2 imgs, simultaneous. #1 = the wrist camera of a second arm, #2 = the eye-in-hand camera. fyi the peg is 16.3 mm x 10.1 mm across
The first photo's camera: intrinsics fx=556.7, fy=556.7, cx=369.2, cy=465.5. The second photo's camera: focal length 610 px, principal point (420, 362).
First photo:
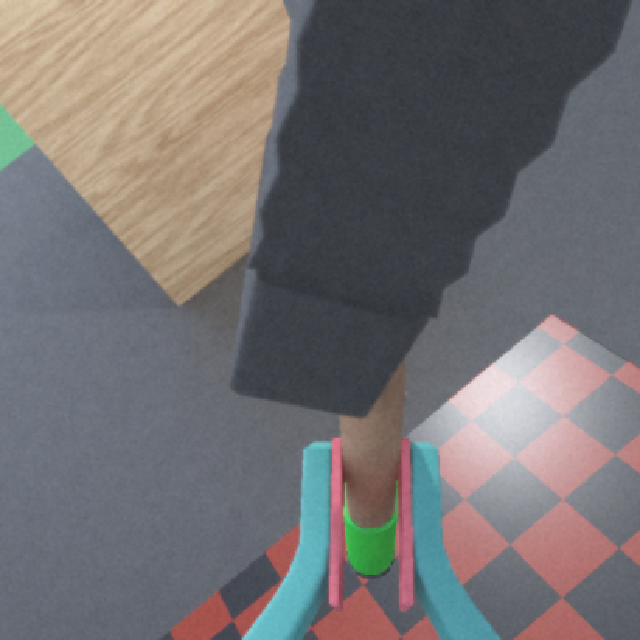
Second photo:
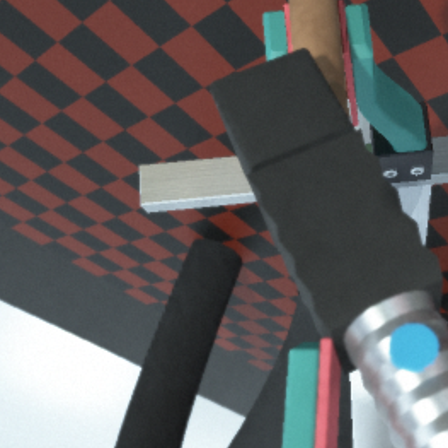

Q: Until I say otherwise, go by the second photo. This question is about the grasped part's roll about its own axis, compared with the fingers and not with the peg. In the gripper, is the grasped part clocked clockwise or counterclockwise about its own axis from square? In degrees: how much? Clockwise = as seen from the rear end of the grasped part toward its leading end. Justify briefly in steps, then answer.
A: Across its leading end, its midline runs from (227, 133) to (318, 98)
Square in the fingers, that would run from (227, 133) to (318, 98)
So it's rolled about 0°
Answer: 0°
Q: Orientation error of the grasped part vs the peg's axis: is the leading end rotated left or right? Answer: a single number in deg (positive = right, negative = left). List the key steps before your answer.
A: Leading end at (273, 115)
50 mm back along its center line: (387, 325)
If it were straight, that would be at (286, 356)
The difference has a component of 102.0 px right
At about 5.98 px/mm, that's 102.0 / 5.98 = 17.1 mm
Its rear end leans asin(17.1 / 50) = 20° that way, so its leading end points left
Answer: -20
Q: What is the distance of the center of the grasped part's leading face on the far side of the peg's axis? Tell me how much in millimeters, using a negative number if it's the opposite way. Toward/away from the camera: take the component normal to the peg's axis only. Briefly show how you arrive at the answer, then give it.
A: The second photo: leading end at (273, 115), peg at (323, 108)
The first photo: leading end at (305, 335), peg at (371, 368)
Let g be the gap along the axis, d the offset away from the second photo's camera, and s the offset to the right in the second photo
s ≈ -9.8 mm
In the second photo it looks 0.9 mm out along the axis: 0.74 g + 0.67 d + 0.03 s = 0.9
In the first photo it looks 4.7 mm out along the axis: 0.61 g - 0.79 d - 0.09 s = 4.7
Solving: g = 3.5 mm, d = -2.1 mm
Answer: -2.1
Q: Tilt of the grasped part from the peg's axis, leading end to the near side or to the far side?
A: Far side
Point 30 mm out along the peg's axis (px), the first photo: (372, 181)
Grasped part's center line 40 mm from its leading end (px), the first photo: (423, 32)
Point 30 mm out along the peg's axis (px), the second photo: (335, 238)
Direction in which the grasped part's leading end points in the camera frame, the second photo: [-0.46, -0.83, 0.31]
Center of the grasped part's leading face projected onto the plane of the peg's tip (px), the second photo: (272, 101)
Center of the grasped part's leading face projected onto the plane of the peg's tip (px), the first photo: (307, 351)
